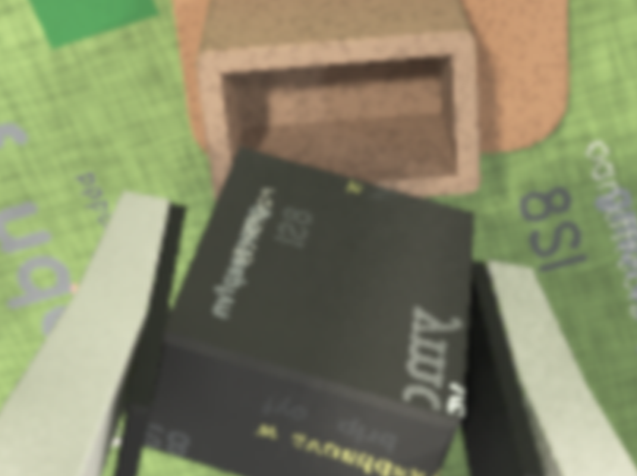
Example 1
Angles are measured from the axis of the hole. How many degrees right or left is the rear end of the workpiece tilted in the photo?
11° left.
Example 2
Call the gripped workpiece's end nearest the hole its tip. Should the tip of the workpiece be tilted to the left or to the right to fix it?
The tip should be tilted to the left.
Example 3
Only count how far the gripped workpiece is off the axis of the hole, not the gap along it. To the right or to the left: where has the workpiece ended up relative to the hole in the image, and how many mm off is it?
To the left, 1 mm
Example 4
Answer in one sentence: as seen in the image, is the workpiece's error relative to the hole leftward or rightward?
Its error is leftward.
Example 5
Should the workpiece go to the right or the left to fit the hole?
It should go to the right.
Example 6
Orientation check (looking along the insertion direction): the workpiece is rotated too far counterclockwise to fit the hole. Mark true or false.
False
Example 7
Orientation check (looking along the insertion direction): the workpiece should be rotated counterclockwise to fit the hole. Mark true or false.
True
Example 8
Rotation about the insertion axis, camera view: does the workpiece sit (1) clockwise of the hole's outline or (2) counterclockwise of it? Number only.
1
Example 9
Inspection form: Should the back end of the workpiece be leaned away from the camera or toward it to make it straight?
The back end should be leaned 4° toward the camera.
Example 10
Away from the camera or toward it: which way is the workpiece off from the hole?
away
